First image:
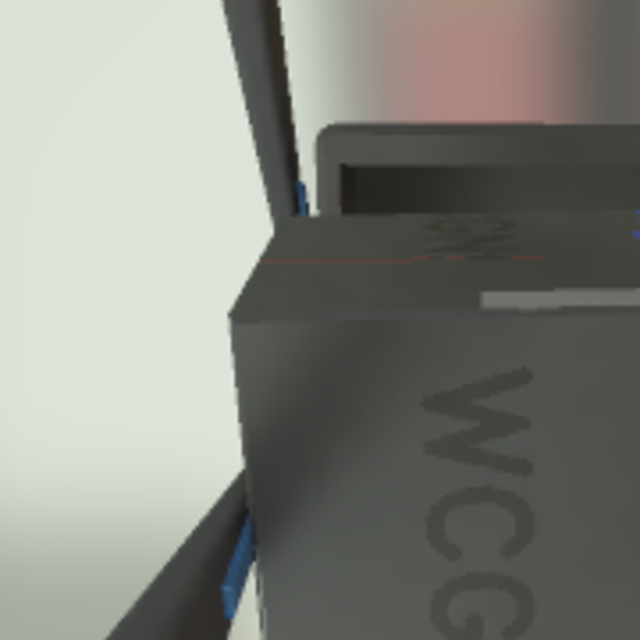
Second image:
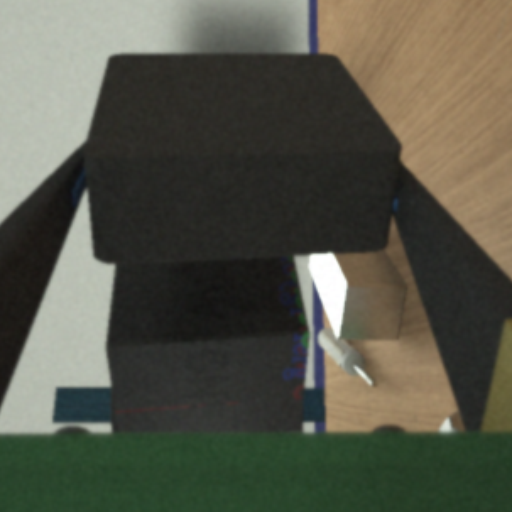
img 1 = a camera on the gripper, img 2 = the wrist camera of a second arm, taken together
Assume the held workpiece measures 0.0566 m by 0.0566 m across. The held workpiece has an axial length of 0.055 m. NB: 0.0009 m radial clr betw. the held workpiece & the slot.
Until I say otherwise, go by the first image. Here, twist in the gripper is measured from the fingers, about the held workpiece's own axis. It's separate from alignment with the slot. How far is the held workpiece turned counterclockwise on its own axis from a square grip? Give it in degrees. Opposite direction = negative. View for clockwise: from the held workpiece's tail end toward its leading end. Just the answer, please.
1

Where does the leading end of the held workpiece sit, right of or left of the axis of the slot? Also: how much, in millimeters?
left, 5.0 mm

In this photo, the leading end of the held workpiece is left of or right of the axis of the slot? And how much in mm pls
left, 5.0 mm

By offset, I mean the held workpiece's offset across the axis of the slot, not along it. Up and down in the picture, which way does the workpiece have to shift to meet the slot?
Up

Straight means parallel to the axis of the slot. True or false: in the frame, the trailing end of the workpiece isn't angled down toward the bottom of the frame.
False

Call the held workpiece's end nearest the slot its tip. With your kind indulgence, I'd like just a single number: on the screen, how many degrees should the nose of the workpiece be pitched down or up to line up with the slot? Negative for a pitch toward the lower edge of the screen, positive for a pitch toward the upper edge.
-8°
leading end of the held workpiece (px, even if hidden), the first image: (480, 391)
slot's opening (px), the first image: (510, 334)
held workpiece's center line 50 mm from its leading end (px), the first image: (486, 522)
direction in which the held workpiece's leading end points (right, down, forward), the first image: [-0.07, -0.39, 0.92]
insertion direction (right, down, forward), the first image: [-0.05, -0.27, 0.96]
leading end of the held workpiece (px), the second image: (206, 267)
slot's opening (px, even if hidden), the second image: (224, 189)
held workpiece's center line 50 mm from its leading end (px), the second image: (208, 370)
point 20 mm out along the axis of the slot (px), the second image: (223, 247)
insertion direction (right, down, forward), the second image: [0.04, -0.90, -0.44]
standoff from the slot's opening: 30.0 mm
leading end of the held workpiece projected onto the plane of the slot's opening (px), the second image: (206, 182)
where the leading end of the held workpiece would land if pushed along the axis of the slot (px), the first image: (482, 359)
